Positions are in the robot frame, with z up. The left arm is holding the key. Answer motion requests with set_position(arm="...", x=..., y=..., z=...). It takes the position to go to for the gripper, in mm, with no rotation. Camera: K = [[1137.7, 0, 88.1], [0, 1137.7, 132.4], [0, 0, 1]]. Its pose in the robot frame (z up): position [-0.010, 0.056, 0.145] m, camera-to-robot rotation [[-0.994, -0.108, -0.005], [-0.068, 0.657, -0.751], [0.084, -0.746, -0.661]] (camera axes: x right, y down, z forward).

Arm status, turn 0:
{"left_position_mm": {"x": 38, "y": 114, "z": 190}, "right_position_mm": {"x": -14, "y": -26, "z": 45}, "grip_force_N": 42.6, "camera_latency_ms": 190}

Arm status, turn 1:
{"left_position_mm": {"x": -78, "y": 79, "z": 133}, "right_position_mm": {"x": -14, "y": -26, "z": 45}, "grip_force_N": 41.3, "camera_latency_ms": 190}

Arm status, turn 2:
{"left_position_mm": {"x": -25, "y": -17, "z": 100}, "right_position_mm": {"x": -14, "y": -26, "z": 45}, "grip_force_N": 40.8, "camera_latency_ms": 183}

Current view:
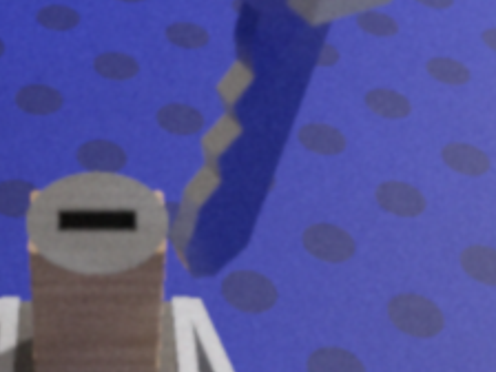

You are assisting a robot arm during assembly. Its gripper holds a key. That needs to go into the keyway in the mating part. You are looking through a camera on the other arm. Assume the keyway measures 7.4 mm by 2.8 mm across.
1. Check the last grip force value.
40.8 N

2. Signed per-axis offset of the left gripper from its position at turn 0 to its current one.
{"x": -63, "y": -131, "z": -90}

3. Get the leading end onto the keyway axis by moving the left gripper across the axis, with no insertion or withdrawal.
set_position(arm="left", x=-16, y=-23, z=99)

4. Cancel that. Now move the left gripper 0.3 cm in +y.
set_position(arm="left", x=-25, y=-14, z=100)
